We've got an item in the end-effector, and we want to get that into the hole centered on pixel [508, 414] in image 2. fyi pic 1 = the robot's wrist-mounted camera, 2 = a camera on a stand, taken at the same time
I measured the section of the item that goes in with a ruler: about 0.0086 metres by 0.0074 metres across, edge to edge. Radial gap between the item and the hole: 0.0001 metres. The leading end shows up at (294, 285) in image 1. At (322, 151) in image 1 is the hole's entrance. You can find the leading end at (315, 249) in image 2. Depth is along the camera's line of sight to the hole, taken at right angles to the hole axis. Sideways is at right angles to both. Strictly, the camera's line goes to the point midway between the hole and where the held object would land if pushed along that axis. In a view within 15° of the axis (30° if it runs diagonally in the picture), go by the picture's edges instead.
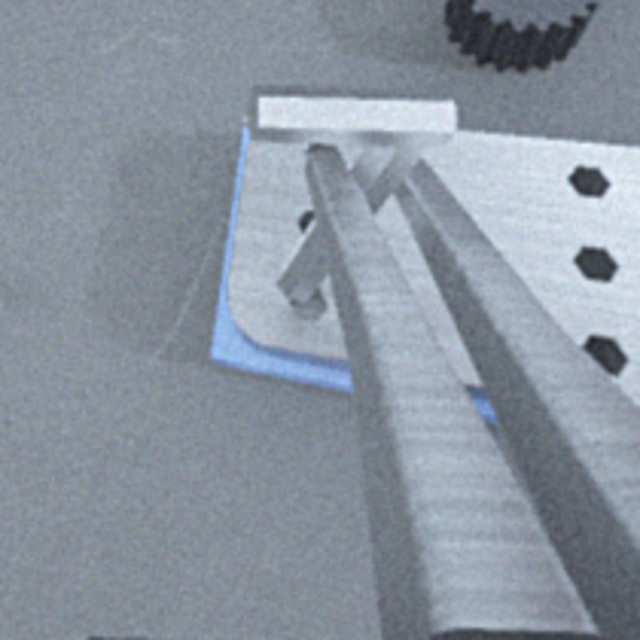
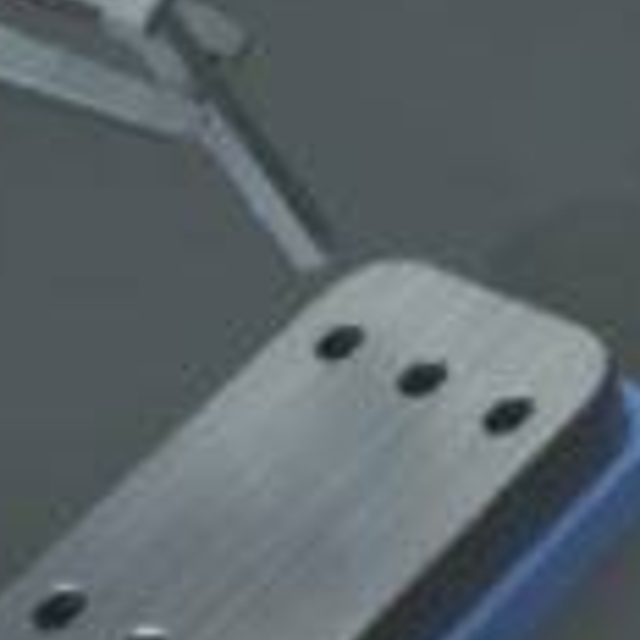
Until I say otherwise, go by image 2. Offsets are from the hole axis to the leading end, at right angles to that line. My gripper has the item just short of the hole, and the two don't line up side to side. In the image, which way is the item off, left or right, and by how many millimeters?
Left, 17.6 mm
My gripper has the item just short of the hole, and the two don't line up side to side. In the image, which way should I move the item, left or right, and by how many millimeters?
Right, 17.6 mm
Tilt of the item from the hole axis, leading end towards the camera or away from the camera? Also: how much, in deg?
away, 14°
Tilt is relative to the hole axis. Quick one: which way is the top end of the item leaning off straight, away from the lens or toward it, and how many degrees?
Toward the lens, 14°
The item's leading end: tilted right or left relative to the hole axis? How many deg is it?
right, 8°
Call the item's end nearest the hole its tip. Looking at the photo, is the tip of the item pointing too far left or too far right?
It's pointing too far right.
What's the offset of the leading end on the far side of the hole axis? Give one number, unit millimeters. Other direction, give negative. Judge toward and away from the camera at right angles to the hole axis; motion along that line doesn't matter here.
+36.9
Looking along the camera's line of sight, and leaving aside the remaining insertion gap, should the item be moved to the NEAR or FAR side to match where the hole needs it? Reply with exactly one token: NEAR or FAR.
NEAR
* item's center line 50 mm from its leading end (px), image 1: (370, 178)
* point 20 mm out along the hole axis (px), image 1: (323, 117)
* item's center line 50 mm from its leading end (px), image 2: (191, 77)
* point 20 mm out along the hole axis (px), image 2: (469, 318)
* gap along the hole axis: 16.8 mm
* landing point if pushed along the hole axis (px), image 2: (348, 327)
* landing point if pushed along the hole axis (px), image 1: (295, 304)
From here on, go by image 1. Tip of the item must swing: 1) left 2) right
2
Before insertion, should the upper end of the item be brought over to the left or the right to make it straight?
left
